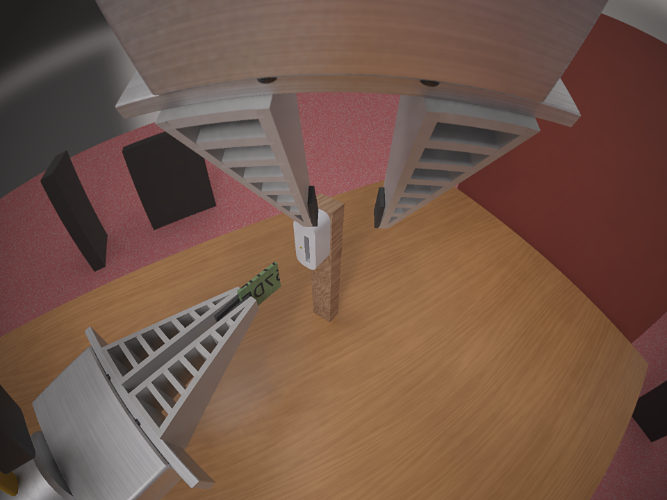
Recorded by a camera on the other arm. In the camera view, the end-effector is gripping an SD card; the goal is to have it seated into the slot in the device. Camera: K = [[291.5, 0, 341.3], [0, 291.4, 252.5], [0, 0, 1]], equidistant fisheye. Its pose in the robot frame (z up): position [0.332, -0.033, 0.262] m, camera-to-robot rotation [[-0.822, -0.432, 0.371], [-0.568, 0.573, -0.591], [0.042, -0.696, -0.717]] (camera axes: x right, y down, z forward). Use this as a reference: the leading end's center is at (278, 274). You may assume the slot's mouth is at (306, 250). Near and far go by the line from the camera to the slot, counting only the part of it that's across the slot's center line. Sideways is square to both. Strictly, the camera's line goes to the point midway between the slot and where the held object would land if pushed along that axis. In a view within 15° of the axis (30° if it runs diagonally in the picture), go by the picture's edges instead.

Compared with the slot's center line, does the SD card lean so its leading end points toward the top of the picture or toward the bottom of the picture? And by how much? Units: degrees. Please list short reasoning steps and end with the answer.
Leading end at (278, 274)
20 mm back along its center line: (255, 292)
If it were straight, that would be at (257, 293)
The difference has a component of 1.8 px toward the top of the picture
At about 1.58 px/mm, that's 1.8 / 1.58 = 1.1 mm
Its tail end leans asin(1.1 / 20) = 3° that way, so its leading end points toward the bottom of the picture
So: down, 3°
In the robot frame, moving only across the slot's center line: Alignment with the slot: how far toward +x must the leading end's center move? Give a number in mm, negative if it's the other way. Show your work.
Move toward the bottom of the picture ≈ 1.1 mm, along [-0.83, 0.00, -0.55]
Move away from the viewer ≈ -0.3 mm, along [0.55, 0.00, -0.83]
x: 1.1 × -0.83 + -0.3 × 0.55 = -1.1 mm
So: -1.1
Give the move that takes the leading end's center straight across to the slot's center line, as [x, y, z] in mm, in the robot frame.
[-1.1, 0.0, -0.3]
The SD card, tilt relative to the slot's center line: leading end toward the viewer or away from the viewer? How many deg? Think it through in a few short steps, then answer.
Leading end at (278, 274)
20 mm back along its center line: (255, 292)
If it were straight, that would be at (257, 293)
The difference has a component of 0.1 px away from the viewer
At about 0.5 px/mm, that's 0.1 / 0.5 = 0.2 mm
Its tail end leans asin(0.2 / 20) = 1° that way, so its leading end points toward the viewer
So: toward, 1°
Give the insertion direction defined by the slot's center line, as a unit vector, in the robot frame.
[0.00, -1.00, 0.00]
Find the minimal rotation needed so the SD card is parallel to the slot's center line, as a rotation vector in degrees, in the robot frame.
[-1, 0, 3]
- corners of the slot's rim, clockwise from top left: (303, 235), (308, 238), (310, 264), (305, 261)
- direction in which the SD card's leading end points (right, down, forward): [0.61, -0.53, 0.59]
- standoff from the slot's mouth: 28.7 mm
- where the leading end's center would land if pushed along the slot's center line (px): (305, 249)
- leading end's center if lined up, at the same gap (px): (279, 275)
